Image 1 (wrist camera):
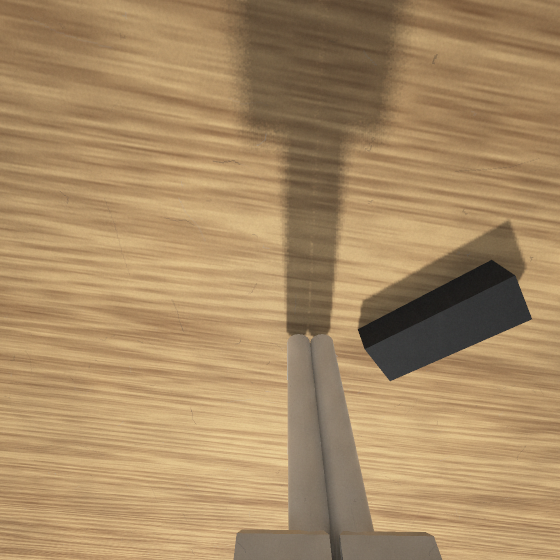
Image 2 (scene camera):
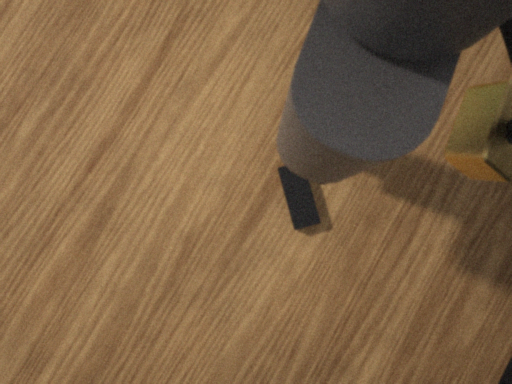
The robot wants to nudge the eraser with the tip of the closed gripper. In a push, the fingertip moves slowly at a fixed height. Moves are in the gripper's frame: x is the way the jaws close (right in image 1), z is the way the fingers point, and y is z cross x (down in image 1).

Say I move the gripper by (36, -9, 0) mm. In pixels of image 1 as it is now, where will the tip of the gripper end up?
(395, 336)

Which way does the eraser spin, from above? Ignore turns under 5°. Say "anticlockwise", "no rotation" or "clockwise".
no rotation
